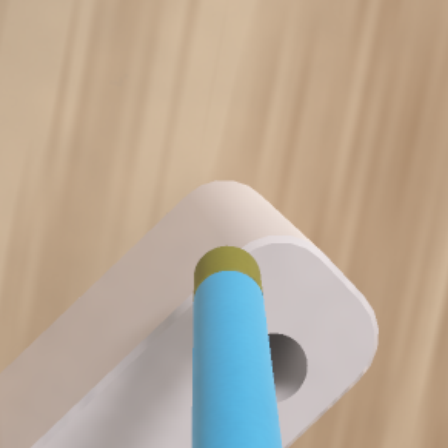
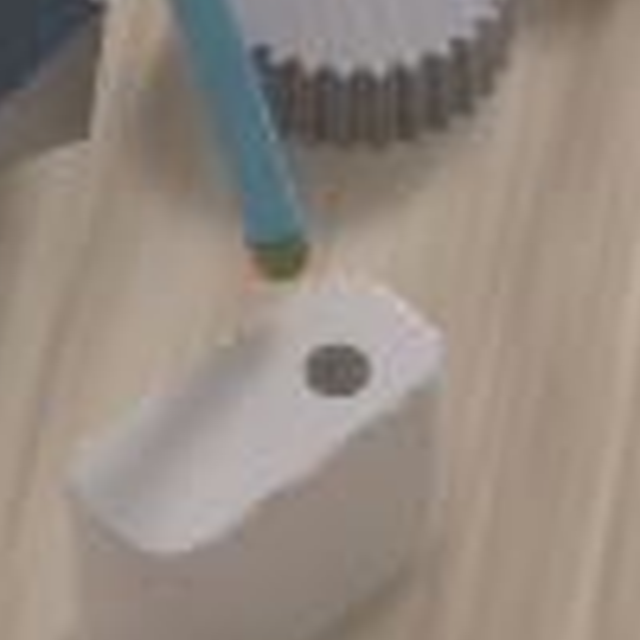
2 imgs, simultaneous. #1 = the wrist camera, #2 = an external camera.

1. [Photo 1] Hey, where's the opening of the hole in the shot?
[271, 368]
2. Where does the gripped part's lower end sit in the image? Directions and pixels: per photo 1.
[227, 274]
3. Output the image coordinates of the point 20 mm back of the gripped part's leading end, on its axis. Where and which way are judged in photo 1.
[230, 338]
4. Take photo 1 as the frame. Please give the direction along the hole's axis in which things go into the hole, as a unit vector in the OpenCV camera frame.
[-0.17, -0.20, 0.96]
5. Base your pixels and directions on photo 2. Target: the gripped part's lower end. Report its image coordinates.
[284, 261]
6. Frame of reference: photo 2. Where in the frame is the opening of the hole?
[337, 370]
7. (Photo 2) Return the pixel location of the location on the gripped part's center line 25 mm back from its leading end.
[247, 149]
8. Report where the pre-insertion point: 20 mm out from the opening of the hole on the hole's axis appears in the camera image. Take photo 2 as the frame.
[336, 271]
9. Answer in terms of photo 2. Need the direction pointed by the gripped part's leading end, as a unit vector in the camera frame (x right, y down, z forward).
[0.16, 0.51, 0.84]
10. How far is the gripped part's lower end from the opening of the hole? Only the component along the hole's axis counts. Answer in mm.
6 mm
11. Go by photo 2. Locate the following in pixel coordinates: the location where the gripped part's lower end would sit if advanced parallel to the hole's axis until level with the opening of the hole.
[284, 290]
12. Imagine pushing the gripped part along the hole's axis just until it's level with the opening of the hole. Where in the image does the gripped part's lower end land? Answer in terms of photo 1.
[218, 262]
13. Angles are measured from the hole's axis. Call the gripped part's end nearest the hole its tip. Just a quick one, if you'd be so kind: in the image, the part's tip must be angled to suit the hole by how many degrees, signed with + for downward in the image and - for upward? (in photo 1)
+4°
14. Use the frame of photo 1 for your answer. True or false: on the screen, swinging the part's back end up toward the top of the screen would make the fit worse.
False
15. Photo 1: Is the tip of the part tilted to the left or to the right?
The tip is tilted to the right.
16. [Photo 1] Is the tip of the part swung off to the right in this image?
Yes.
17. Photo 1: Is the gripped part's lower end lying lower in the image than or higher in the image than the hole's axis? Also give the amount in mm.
14 mm higher
